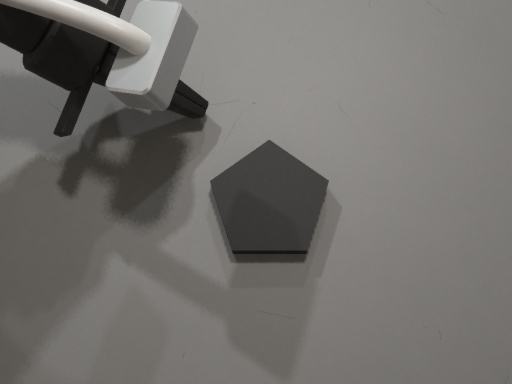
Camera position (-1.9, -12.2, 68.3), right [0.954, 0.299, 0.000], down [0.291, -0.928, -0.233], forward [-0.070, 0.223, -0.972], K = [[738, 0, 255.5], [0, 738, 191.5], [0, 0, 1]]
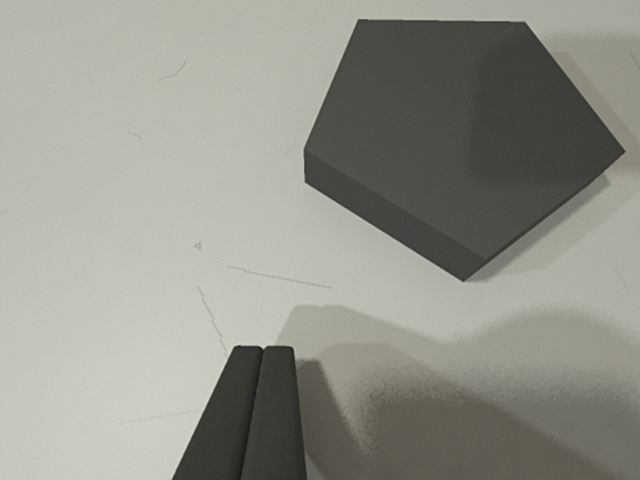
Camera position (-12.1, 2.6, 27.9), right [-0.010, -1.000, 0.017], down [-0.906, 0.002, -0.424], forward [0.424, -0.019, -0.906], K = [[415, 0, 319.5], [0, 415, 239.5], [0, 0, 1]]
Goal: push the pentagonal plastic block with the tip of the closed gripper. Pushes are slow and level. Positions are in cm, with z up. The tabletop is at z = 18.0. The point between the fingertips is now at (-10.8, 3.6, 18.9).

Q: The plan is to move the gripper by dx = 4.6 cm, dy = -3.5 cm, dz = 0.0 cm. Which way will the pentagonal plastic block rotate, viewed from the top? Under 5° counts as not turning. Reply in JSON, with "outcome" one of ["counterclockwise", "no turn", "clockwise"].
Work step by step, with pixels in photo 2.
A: The push goes from (265, 369) to (411, 183).
In photo 2, it goes mostly up.
The center of mass is at (449, 128).
The push's line passes through the center of mass.
Pushing up, through the center of mass, slides it with almost no turn.
Answer: {"outcome": "no turn"}
